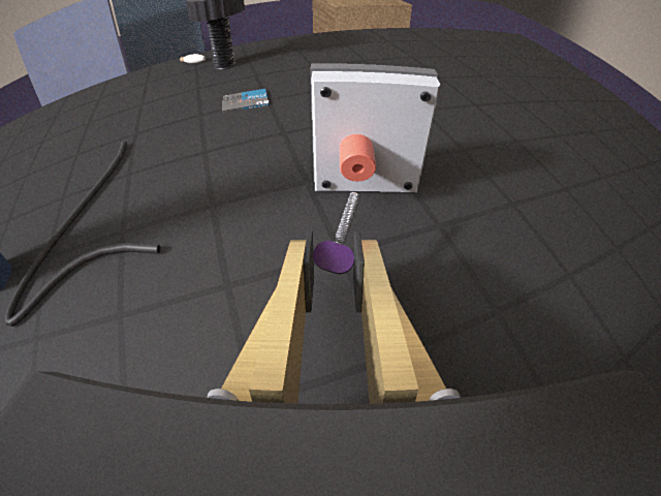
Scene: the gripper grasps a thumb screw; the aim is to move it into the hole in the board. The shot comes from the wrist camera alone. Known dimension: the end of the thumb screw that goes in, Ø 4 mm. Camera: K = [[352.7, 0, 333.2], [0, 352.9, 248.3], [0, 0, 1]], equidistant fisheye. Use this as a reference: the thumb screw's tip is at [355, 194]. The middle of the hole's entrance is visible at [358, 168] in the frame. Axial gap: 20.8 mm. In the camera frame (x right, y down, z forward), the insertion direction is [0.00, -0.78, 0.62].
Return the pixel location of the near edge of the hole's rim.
[357, 164]
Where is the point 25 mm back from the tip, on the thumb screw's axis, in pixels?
[332, 260]
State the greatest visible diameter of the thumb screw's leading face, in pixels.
11 px
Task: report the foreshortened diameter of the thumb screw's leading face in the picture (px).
5 px
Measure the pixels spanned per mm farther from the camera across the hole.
1.9
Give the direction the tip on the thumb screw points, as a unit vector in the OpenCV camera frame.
[0.32, -0.91, 0.26]
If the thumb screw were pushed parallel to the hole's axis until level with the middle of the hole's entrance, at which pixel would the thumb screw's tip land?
[353, 159]
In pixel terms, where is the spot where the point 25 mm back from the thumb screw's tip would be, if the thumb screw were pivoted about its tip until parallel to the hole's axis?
[358, 250]
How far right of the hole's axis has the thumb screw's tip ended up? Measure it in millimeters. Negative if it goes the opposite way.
-1.7
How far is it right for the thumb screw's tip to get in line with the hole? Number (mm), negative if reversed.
1.7
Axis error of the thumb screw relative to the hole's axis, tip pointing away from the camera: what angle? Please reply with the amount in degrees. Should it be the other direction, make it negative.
-20
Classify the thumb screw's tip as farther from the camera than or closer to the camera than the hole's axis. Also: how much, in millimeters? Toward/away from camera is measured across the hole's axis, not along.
closer, 4.9 mm
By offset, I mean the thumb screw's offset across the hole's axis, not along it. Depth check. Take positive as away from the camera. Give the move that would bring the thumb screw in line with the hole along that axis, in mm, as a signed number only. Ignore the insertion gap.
+4.9
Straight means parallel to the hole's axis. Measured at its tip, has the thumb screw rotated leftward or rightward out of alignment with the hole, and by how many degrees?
Rightward, 21°
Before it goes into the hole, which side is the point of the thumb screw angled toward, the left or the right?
It's angled toward the right.
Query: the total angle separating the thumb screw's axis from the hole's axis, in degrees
29 degrees
